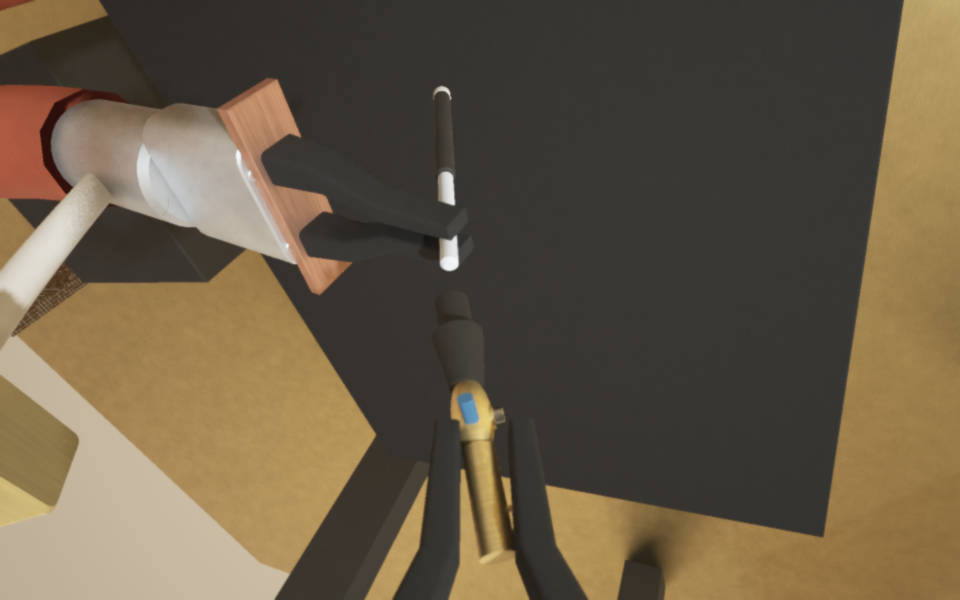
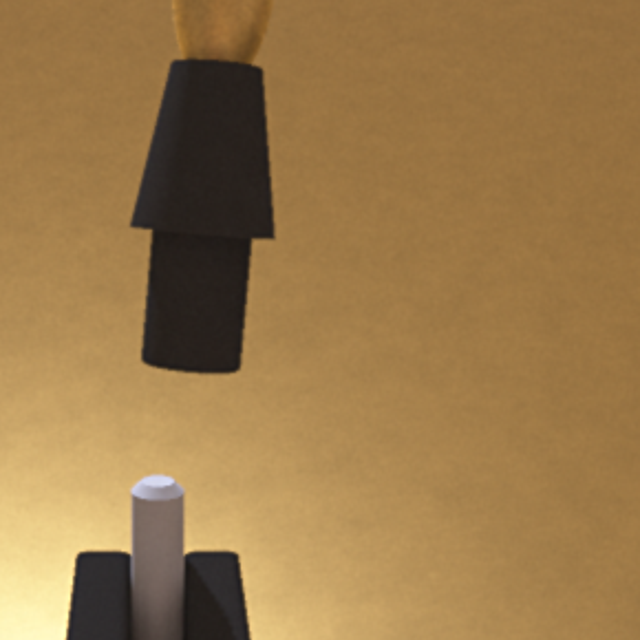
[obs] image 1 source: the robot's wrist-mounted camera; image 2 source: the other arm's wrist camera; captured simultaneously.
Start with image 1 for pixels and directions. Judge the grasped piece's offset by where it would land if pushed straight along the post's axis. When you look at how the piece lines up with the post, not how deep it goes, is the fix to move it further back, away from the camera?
No
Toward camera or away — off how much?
3 mm away from the camera.
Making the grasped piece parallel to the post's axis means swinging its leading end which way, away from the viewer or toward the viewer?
away
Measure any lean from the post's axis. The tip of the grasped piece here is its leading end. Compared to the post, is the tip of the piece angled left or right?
Left.
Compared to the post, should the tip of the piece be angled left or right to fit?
Right.
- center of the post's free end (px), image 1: x=449, y=265
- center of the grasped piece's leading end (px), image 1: x=450, y=301
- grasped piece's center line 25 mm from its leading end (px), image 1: x=463, y=368
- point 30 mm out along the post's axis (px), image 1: x=452, y=336
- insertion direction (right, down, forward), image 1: [-0.06, -0.70, 0.71]
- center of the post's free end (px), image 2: x=157, y=481
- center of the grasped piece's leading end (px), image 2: x=190, y=366
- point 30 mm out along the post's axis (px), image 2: x=158, y=198
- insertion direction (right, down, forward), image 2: [0.00, 0.99, 0.16]
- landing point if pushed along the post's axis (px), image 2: x=189, y=482
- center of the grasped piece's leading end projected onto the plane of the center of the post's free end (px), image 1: x=449, y=274
